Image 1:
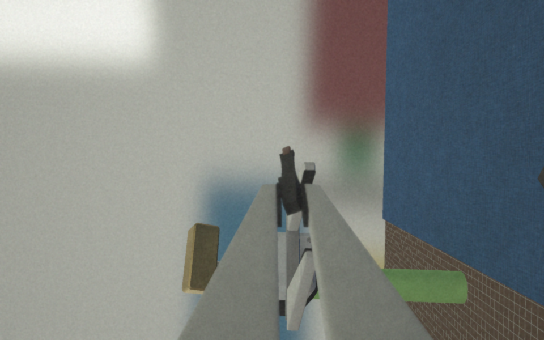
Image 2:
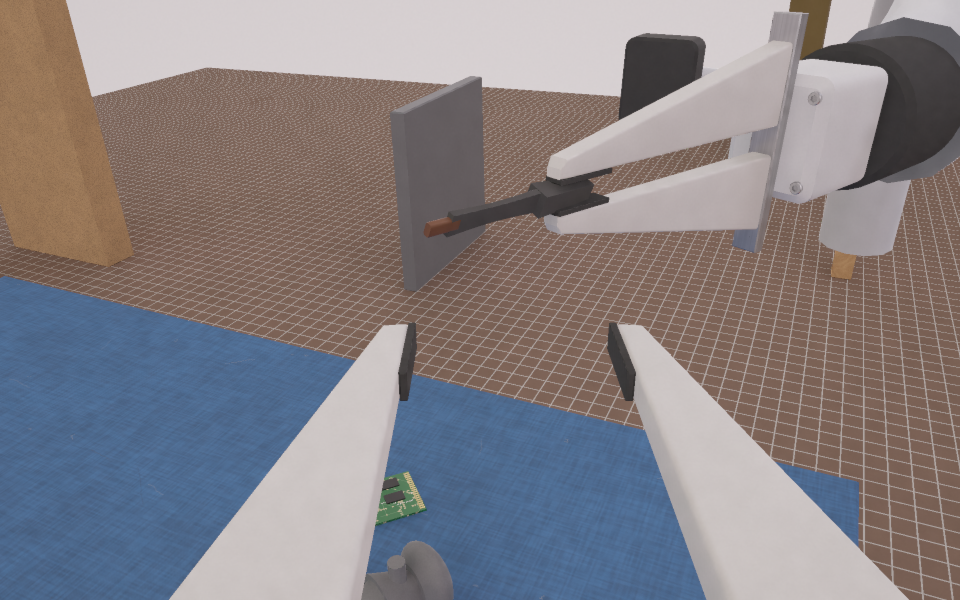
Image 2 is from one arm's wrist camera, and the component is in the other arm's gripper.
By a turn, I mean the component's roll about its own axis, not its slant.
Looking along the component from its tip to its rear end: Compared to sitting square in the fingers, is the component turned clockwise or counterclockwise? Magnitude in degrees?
22° clockwise
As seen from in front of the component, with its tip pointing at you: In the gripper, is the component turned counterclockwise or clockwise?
Clockwise
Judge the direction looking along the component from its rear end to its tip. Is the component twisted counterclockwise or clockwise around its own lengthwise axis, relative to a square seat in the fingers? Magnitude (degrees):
22° counterclockwise
